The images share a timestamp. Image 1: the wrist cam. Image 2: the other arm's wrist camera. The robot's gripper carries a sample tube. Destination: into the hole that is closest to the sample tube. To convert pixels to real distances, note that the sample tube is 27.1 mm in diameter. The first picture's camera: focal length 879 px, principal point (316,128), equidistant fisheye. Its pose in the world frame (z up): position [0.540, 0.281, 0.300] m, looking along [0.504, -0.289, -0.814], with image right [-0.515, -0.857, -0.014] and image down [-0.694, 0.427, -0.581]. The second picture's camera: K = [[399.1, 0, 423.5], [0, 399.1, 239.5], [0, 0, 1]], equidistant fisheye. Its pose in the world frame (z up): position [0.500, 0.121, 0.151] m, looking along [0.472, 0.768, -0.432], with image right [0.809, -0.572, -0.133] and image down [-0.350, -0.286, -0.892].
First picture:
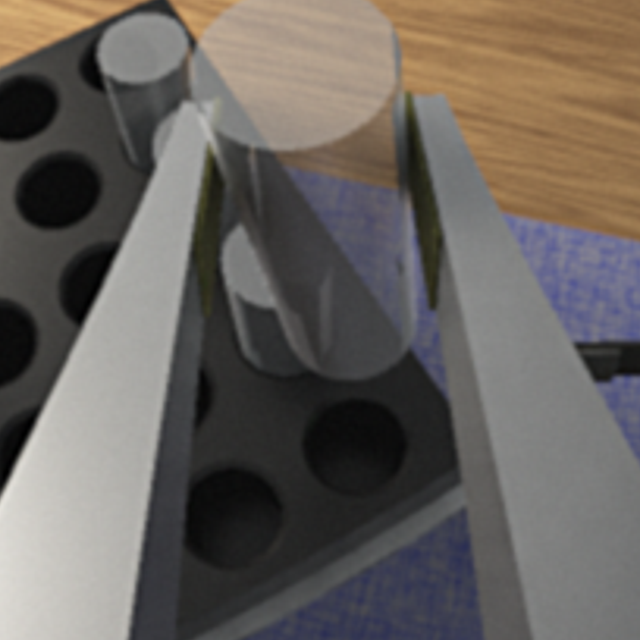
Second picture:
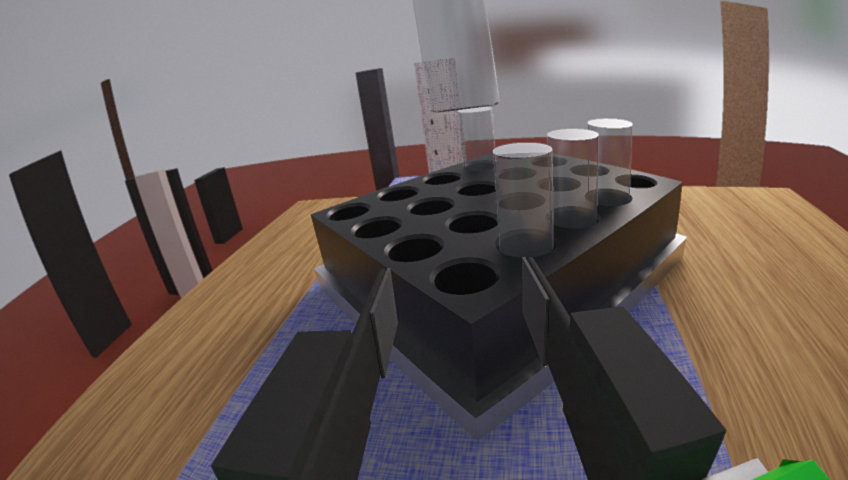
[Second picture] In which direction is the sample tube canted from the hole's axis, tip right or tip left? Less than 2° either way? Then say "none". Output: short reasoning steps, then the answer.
Tip at (464,108)
30 mm back along its center line: (453,32)
If it were straight, that would be at (455,31)
The difference has a component of 1.7 px left
At about 2.67 px/mm, that's 1.7 / 2.67 = 0.6 mm
Its rear end leans asin(0.6 / 30) = 1° that way, so its tip points right
=> none

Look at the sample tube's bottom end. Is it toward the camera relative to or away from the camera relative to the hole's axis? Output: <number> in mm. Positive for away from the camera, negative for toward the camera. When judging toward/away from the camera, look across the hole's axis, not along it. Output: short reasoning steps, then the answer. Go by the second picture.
The second picture: tip at (464,108), hole at (464,274)
The first picture: tip at (351,320), hole at (358,442)
Let g be the gap along the axis, d the offset away from the second picture's camera, and s the offset to the right in the second picture
s ≈ 7.0 mm
In the second picture it looks 62.5 mm out along the axis: 0.85 g + 0.52 d - 0.01 s = 62.5
In the first picture it looks -4.2 mm across the axis (right is positive): -1.0 d + 0.01 s = -4.2
Solving: g = 71.0 mm, d = 4.3 mm
=> 4.3

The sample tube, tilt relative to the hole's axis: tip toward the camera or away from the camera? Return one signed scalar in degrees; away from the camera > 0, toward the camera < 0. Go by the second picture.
-6

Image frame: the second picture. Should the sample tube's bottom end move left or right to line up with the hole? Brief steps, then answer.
Tip at (464,108), hole at (464,274)
Gap along the axis ≈ 70.6 mm
Pushed straight in, it lands at (480,268)
Its miss has a component of 15.7 px right
Scale that way ≈ 2.25 px/mm
Offset = 15.7 / 2.25 = 7.0 mm
=> Left
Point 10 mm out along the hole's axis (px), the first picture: (359,433)
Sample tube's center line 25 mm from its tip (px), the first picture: (340,268)
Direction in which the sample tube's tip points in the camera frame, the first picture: [0.12, 0.57, 0.81]
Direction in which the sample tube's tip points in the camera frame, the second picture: [0.15, 0.93, 0.33]
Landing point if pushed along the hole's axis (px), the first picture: (346,417)
